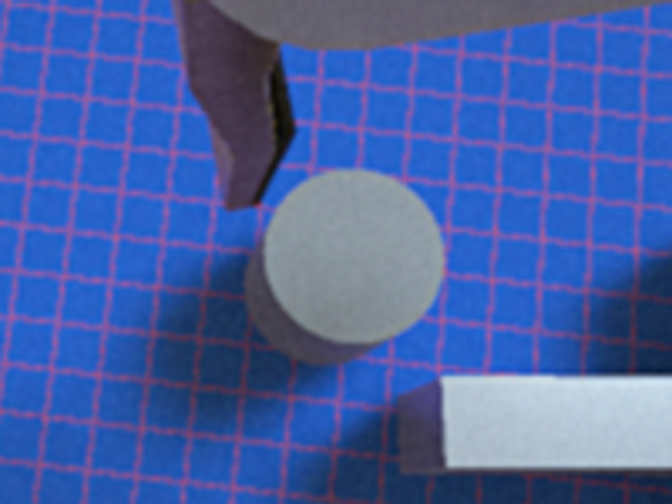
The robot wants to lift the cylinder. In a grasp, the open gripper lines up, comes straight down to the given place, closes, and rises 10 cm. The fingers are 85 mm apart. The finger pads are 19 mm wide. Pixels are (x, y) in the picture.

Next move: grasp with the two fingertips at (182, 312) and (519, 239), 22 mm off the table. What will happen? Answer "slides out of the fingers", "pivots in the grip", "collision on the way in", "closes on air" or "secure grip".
secure grip
